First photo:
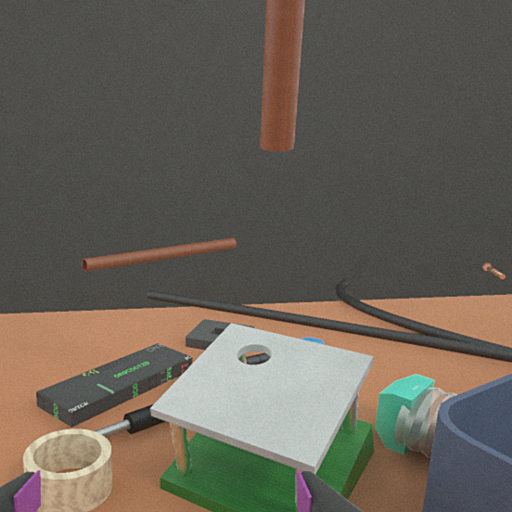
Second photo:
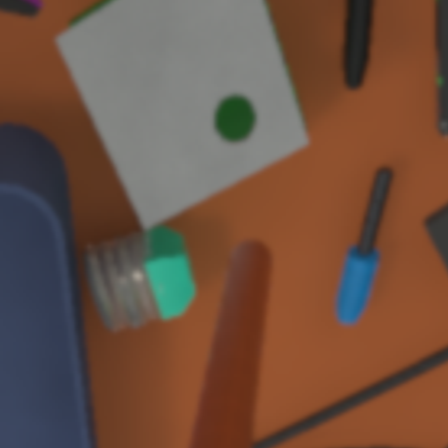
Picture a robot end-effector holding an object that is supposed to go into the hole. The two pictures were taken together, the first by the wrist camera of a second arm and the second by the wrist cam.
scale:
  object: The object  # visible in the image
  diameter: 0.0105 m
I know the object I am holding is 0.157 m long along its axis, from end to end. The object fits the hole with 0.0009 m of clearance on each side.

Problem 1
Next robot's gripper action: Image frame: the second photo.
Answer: Tilt the object's rear end 4.3° right and 3.7° up in the image, pivoting on its tip. Shift the object 4.9 mm left and 17.5 mm up in the image. Then push it straight in.
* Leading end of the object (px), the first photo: (276, 146)
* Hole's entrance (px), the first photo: (254, 354)
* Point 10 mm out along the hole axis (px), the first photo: (252, 330)
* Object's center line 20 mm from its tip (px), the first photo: (280, 79)
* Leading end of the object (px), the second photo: (251, 262)
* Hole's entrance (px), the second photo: (234, 119)
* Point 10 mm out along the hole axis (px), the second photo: (234, 126)
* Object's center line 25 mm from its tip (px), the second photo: (243, 307)
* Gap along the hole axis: 68.3 mm
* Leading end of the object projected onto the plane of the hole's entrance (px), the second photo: (247, 188)
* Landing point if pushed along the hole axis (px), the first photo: (283, 330)
